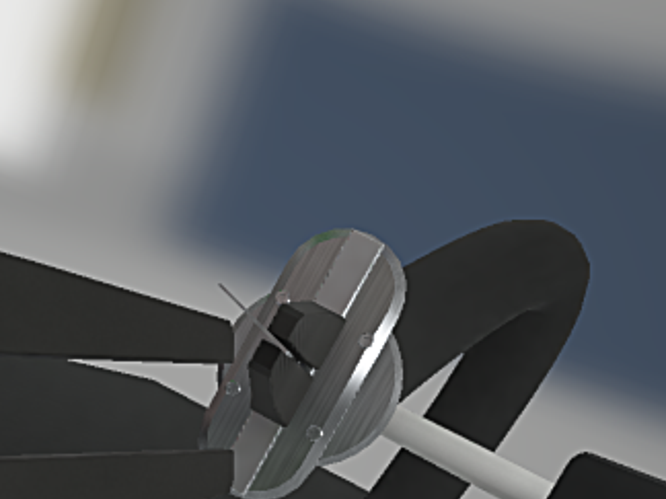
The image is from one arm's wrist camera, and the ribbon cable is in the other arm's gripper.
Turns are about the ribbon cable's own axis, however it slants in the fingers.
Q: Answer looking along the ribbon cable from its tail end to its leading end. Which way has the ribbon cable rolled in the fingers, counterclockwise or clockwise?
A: Counterclockwise
